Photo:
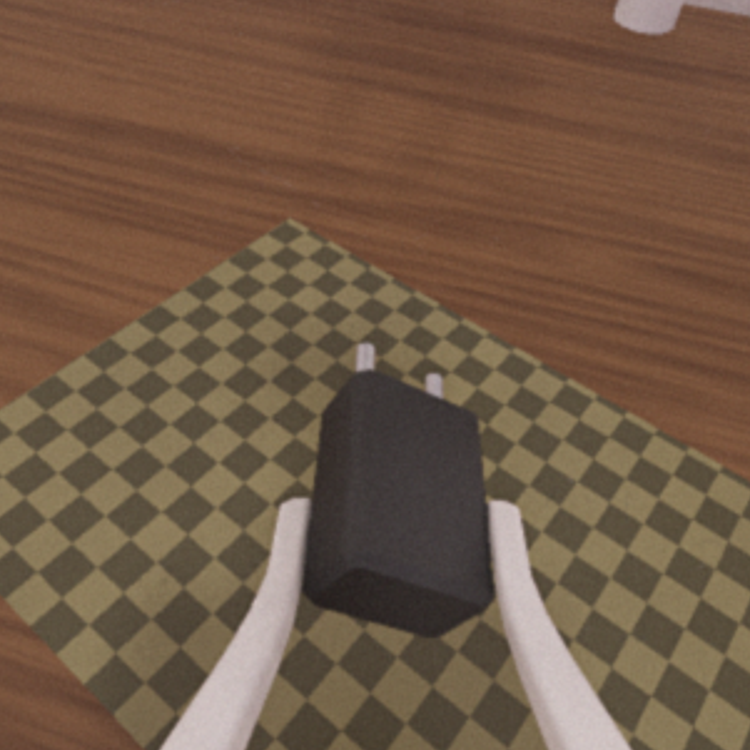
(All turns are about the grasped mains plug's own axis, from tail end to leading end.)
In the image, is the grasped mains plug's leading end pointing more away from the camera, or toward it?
away

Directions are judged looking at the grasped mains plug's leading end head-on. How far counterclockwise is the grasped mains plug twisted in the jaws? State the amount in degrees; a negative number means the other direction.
32
